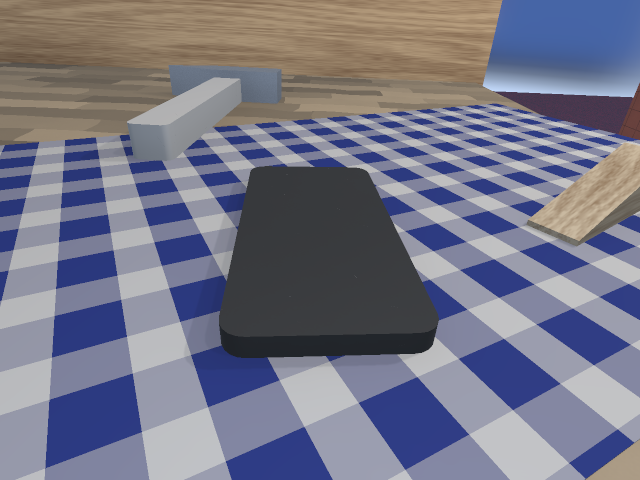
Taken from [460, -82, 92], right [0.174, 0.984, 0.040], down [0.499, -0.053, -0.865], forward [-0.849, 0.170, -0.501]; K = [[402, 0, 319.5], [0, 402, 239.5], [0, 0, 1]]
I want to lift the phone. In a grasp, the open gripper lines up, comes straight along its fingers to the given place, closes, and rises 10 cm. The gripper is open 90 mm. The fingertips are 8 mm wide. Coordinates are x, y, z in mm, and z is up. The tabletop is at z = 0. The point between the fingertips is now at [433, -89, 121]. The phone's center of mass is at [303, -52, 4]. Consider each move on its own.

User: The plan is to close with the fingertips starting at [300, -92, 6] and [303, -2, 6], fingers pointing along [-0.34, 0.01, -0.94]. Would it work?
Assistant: Yes

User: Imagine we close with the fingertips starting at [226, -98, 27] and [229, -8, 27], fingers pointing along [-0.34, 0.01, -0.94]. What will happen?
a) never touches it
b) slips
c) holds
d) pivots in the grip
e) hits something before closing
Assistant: a

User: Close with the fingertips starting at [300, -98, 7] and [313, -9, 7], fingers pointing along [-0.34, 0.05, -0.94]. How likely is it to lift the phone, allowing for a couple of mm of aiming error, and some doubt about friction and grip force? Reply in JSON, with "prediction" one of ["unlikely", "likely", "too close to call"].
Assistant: {"prediction": "likely"}
